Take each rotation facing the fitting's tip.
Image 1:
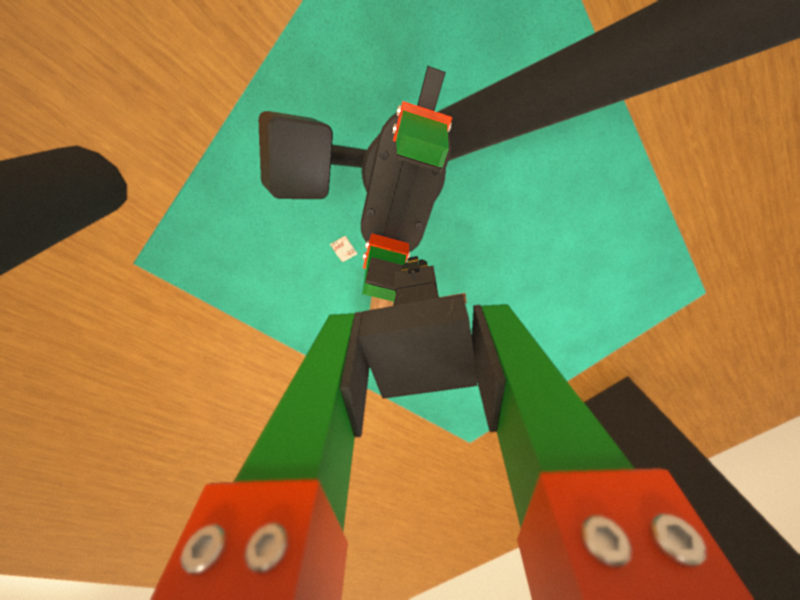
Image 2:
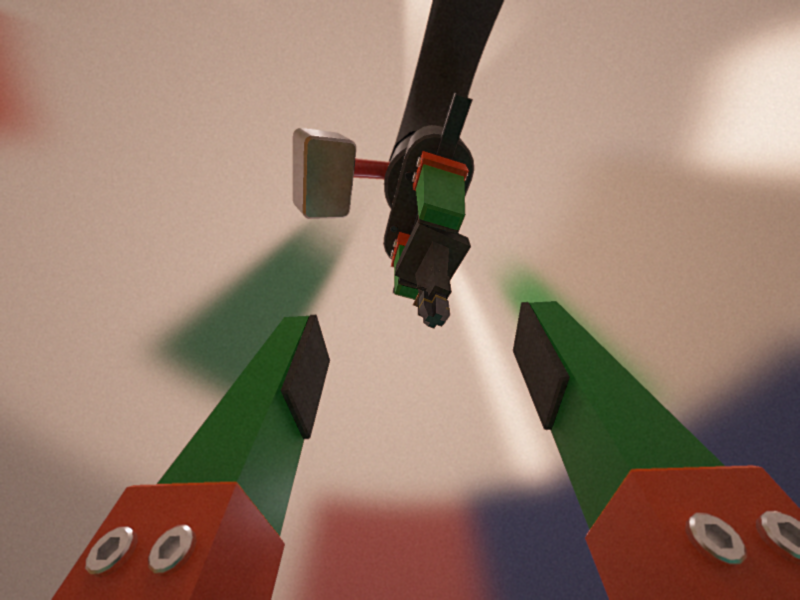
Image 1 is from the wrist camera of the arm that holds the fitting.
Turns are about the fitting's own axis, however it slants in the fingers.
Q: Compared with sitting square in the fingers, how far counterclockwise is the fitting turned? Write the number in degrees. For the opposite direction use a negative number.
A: -8
